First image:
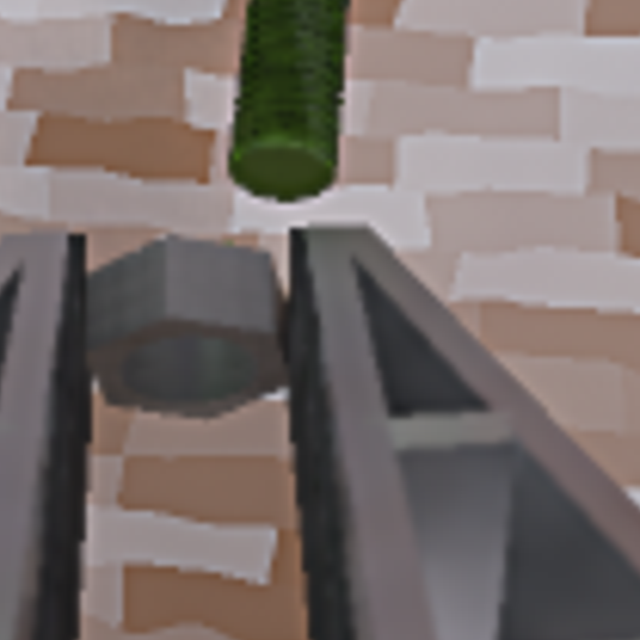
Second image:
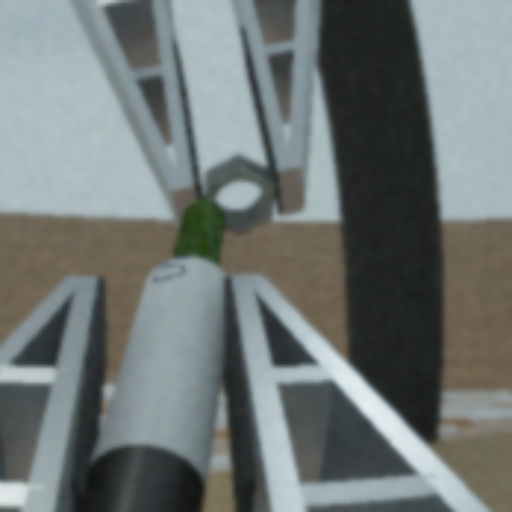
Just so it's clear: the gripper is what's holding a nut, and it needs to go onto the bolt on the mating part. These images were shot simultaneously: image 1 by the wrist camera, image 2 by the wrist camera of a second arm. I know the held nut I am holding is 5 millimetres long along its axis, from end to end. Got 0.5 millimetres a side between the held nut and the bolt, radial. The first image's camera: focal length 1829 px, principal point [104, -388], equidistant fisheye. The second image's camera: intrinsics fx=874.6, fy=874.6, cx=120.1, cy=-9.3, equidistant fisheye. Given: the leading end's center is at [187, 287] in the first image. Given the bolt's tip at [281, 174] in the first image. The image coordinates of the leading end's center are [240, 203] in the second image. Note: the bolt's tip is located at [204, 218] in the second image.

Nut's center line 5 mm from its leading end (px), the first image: [189, 369]
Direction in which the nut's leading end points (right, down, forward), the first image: [0.01, -0.60, 0.80]
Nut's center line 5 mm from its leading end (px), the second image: [237, 188]
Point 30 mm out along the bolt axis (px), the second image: [220, 135]
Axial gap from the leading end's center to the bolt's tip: 6.5 mm
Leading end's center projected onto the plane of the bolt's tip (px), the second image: [237, 225]
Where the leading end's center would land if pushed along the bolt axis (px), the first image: [201, 185]
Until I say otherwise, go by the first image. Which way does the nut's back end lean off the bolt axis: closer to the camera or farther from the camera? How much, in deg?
Closer, 3 degrees
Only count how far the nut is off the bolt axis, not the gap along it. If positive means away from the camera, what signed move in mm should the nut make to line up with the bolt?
-1.9 mm
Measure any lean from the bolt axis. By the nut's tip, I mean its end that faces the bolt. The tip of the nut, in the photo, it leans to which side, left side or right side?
left
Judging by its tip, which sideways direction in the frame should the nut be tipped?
Right
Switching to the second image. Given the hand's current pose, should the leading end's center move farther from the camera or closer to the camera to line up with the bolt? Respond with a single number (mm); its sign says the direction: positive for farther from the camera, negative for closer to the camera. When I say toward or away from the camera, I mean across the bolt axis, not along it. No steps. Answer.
-0.3
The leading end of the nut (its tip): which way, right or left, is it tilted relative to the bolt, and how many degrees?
Right, 8°
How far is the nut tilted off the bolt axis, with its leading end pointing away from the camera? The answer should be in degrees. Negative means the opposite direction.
0
